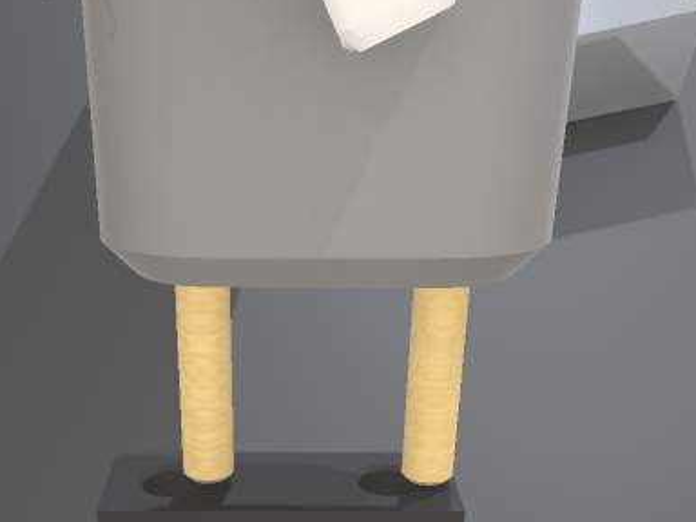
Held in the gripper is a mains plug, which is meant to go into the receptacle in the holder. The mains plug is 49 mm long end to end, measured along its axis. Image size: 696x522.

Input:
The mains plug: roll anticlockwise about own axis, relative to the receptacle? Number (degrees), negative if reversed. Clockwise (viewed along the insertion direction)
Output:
-1
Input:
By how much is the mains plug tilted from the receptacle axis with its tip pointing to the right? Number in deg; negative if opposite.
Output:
0
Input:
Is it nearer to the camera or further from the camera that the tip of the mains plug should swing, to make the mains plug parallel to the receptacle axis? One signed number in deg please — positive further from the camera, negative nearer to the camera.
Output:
3
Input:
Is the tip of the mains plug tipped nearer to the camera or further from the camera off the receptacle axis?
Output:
nearer
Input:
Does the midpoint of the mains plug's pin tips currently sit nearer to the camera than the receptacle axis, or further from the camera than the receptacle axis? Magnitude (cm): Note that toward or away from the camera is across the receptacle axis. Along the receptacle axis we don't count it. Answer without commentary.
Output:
0.03 cm nearer
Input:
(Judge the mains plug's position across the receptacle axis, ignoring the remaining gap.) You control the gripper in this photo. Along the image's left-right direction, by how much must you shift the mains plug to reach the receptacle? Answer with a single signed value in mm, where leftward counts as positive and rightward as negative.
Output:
+3.2 mm
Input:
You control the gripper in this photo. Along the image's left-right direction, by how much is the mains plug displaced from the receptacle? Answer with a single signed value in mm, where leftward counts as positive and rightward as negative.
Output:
-3.2 mm
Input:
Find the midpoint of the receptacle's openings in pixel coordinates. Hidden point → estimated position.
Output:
(280, 479)
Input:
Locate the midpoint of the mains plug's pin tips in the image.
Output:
(317, 476)
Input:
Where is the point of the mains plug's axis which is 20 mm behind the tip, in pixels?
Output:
(322, 240)
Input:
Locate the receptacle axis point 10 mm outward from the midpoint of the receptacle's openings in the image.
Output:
(280, 371)
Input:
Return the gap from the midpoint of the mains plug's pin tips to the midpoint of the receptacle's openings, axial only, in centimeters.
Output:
0.05
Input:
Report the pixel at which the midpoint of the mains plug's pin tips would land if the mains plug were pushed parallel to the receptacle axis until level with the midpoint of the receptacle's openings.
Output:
(317, 481)
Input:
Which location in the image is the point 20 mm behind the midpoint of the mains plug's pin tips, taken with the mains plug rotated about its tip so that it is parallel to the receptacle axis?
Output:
(321, 243)
